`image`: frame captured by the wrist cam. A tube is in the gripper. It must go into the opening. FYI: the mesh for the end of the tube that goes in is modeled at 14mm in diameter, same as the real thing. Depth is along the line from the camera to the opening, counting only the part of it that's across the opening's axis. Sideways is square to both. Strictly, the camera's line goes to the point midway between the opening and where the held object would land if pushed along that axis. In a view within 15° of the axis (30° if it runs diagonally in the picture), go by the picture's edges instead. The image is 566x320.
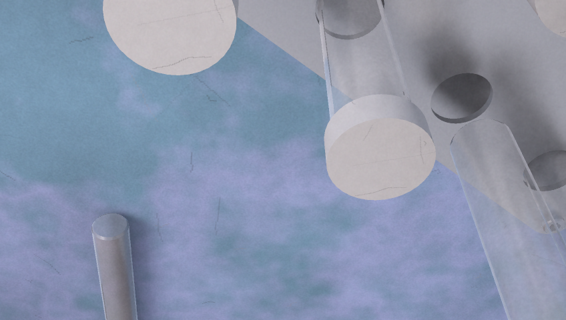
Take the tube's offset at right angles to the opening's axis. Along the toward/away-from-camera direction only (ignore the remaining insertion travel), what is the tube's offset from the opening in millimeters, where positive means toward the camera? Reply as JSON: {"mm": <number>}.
{"mm": -1.8}
